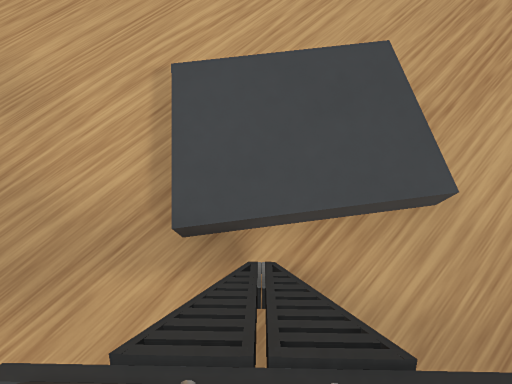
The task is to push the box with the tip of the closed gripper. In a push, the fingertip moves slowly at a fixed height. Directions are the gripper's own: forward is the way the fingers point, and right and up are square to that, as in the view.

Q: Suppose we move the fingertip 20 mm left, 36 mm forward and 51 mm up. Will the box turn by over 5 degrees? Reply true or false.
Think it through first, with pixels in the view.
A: The push goes from (261, 271) to (228, 162).
In the view, it goes mostly up.
The center of mass is at (295, 129). Projected to the push's height, it's at (296, 125).
The push's line passes left of the center of mass.
Pushing up, left of the center of mass, turns it clockwise.
Answer: true
